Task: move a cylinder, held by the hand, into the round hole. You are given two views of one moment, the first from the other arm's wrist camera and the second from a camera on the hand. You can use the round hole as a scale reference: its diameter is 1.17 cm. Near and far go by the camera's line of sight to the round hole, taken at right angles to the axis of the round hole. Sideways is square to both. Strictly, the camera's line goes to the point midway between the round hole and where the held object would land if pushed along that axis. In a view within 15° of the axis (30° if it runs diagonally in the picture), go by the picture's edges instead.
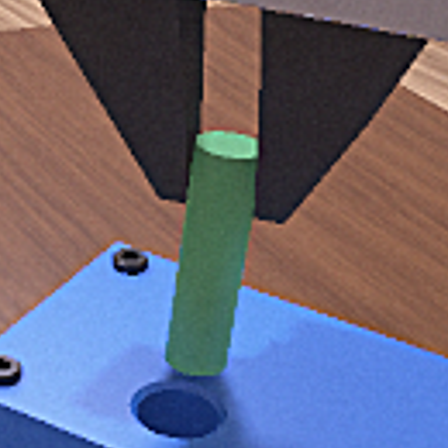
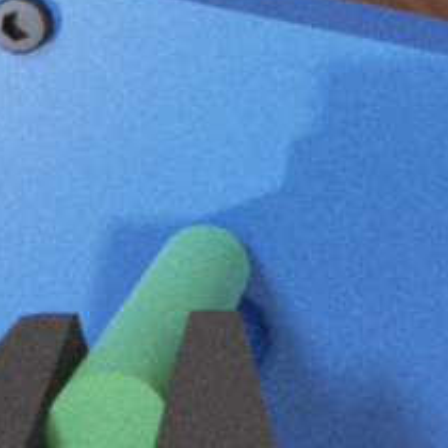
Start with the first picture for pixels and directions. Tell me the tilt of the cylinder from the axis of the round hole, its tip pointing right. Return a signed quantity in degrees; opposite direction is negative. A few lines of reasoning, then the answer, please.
Tip at x=195, y=359
30 mm back along its center line: x=227, y=165
If it were straight, that would be at x=221, y=171
The difference has a component of 4.3 px right
At about 7.6 px/mm, that's 4.3 / 7.6 = 0.6 mm
Its rear end leans asin(0.6 / 30) = 1° that way, so its tip points left
Final answer: -1

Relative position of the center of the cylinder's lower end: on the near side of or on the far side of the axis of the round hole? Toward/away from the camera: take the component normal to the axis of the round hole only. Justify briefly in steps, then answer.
The first picture: tip at x=195, y=359, round hole at x=178, y=408
The second picture: tip at x=203, y=268, round hole at x=213, y=342
Let g be the gap along the axis, d the offset away from the first picture's camera, and s the offset to the right in the first picture
s ≈ 1.5 mm
In the first picture it looks 7.4 mm out along the axis: 0.8 g + 0.6 d = 7.4
In the second picture it looks -6.3 mm out along the axis: 0.51 g - 0.72 d - 0.47 s = -6.3
Solving: g = 2.2 mm, d = 9.4 mm
Final answer: far side

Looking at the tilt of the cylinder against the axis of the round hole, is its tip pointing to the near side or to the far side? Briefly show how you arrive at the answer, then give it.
If it were straight, the cylinder would be seen about 56° from end-on
It's seen about 60° from end-on
Its rear end leans 60 - 56 = 4° to the far side, so its tip points to the near side
Final answer: near side
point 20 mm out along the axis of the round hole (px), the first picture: x=194, y=286
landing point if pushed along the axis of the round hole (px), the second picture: x=208, y=259
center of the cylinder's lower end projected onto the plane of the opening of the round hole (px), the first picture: x=193, y=372
